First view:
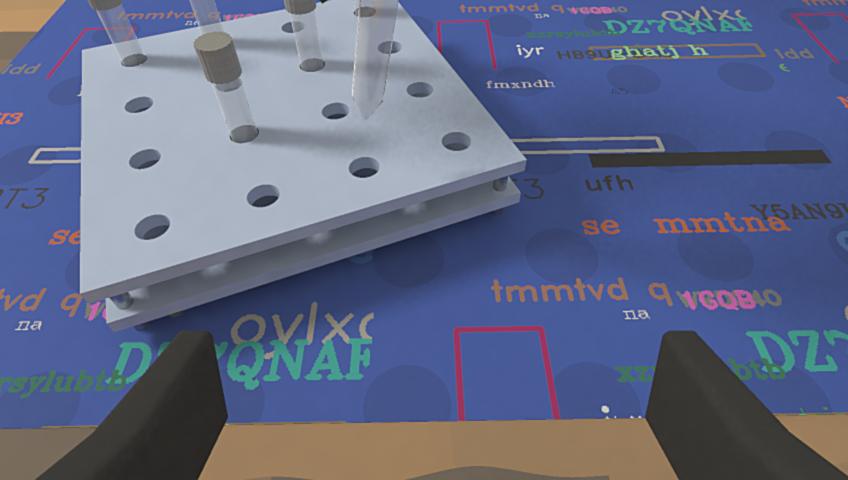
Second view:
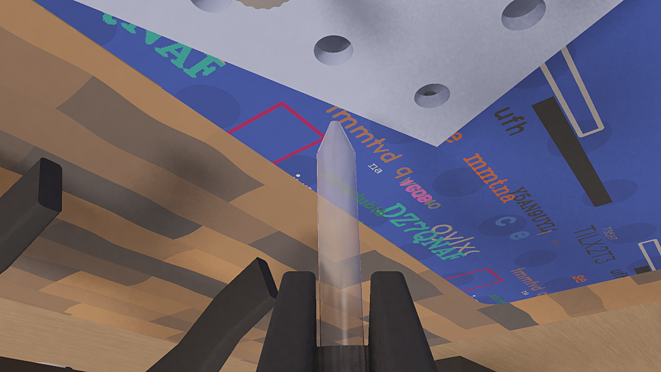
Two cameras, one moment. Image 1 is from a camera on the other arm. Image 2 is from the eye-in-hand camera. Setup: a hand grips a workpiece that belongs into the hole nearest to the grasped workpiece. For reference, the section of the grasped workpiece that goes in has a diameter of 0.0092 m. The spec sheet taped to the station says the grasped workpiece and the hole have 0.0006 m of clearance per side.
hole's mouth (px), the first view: (364, 167)
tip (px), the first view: (365, 116)
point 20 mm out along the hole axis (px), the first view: (357, 117)
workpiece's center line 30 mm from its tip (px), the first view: (375, 29)
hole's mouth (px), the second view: (333, 50)
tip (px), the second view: (335, 122)
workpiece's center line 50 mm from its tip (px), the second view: (341, 337)
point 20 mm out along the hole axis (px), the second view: (334, 108)
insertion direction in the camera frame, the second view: [-0.01, -0.84, 0.54]
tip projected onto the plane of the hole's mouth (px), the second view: (333, 60)
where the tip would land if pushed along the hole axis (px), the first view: (372, 170)

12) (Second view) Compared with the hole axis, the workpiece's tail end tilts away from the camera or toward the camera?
away

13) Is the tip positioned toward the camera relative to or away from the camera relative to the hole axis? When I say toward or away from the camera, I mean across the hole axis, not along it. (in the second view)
away

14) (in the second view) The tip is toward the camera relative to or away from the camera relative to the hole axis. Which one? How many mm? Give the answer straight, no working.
away, 3.3 mm

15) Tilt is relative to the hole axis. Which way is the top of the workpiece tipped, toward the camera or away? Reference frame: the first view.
toward

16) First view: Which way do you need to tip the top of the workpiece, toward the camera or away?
away
